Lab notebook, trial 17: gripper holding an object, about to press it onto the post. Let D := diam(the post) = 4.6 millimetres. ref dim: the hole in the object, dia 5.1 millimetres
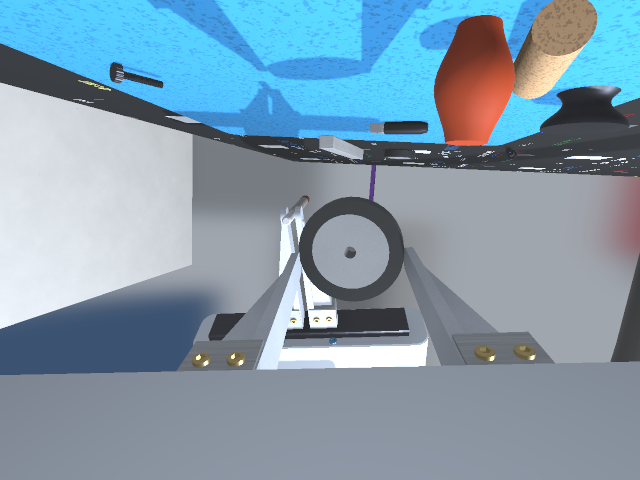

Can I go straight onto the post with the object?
No. Swing the object's back end 8 degrees right, pivoting on its leading end. Move the object 32.6 mm left and 6.5 mm up in the image. Then slide it straight on.

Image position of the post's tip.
[286, 221]

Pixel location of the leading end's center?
[352, 246]

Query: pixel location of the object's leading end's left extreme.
[304, 243]

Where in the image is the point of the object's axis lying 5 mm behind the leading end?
[351, 249]

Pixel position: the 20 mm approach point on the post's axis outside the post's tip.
[278, 229]

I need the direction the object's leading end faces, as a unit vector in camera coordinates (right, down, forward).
[0.20, -0.26, 0.95]

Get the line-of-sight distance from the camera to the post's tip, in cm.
17.9 cm

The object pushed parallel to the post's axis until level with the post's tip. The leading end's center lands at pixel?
[351, 234]

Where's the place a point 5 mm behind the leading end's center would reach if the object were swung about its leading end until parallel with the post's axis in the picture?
[352, 249]
